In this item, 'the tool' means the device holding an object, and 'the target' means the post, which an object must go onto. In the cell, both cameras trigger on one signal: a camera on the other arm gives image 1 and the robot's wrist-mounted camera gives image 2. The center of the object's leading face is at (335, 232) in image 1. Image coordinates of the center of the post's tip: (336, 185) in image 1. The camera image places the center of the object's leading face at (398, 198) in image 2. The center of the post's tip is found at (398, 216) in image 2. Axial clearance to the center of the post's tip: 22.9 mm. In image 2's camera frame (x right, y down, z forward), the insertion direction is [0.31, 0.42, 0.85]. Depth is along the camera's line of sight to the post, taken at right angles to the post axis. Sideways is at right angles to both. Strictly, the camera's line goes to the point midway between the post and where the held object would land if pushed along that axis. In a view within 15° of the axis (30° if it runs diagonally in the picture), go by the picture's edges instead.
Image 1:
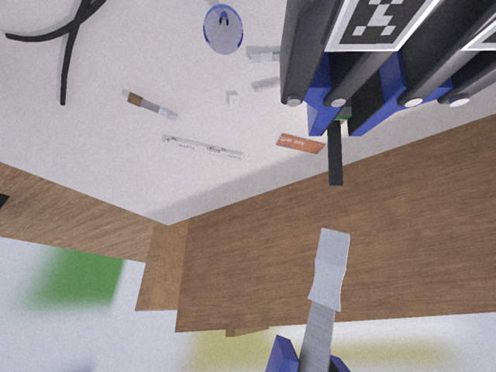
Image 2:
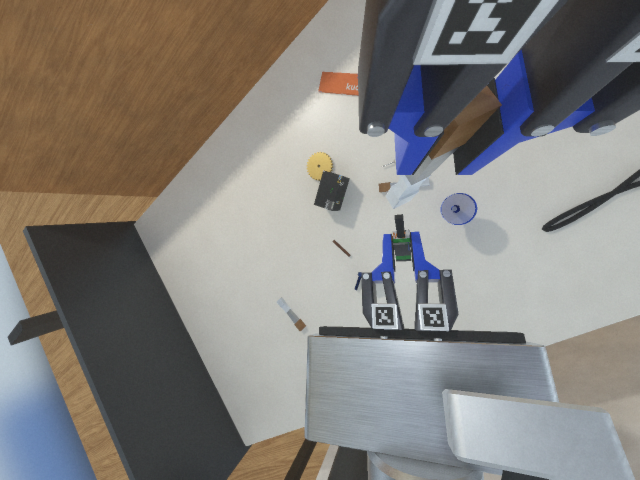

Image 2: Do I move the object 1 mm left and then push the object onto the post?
Not yet. Tilt the object's back end 17 degrees left and 13 degrees to the far side, pivoting on its leading end. Turn it 27 degrees clockwise, as seen from its back end. Then make that move, and guide it straight on.
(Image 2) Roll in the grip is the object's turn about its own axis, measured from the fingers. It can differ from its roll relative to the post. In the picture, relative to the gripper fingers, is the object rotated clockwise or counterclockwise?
It's rotated counterclockwise.
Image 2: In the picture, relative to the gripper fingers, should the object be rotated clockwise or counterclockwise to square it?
It should be rotated clockwise.
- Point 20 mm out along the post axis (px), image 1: (337, 226)
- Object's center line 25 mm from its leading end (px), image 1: (326, 287)
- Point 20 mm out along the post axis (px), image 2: (397, 201)
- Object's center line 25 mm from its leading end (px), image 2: (411, 180)
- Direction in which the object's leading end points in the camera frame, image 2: [0.03, 0.22, 0.98]
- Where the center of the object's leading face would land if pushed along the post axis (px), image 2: (399, 215)
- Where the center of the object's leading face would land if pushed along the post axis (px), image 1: (334, 185)
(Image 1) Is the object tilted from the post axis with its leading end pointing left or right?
Right
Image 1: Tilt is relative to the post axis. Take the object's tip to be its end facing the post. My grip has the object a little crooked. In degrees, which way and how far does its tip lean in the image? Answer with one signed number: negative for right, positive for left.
-11°
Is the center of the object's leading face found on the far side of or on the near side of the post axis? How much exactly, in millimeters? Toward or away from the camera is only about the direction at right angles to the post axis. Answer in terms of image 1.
0 mm
